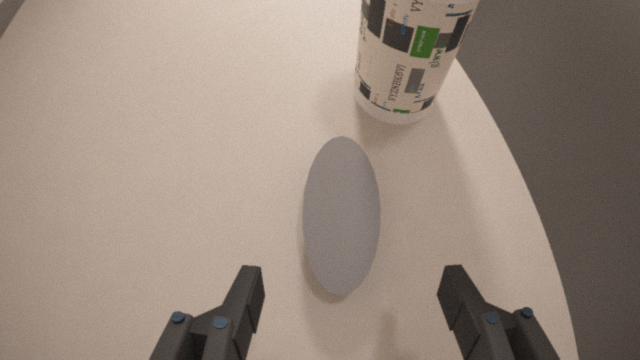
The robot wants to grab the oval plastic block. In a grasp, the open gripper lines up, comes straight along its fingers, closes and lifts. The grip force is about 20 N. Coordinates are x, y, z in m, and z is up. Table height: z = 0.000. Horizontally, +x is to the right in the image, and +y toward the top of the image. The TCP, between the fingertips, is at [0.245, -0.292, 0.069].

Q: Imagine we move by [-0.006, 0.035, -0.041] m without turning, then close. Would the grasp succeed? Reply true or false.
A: false
